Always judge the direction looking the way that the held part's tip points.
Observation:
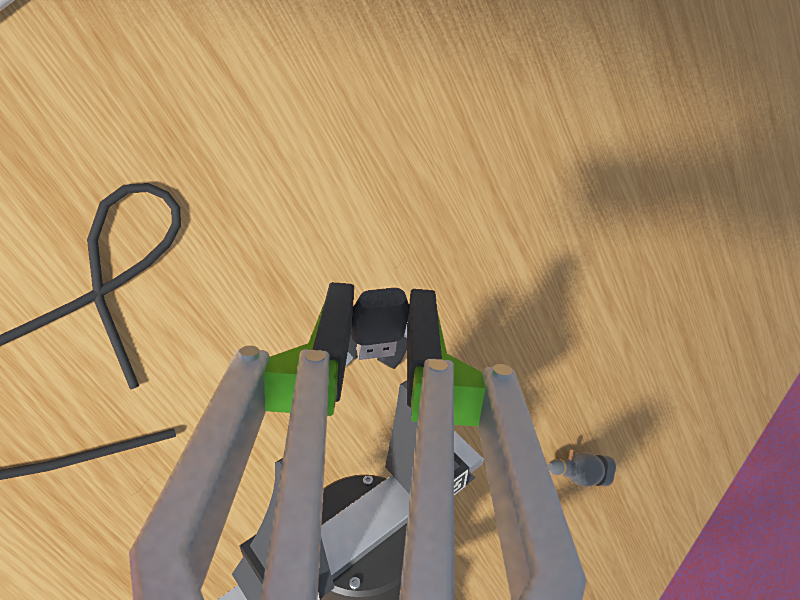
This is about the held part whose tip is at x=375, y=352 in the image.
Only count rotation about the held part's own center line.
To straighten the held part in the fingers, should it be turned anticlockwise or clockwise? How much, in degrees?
clockwise, 14°

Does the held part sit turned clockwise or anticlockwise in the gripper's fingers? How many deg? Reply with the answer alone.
anticlockwise, 14°

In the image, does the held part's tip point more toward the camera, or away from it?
away
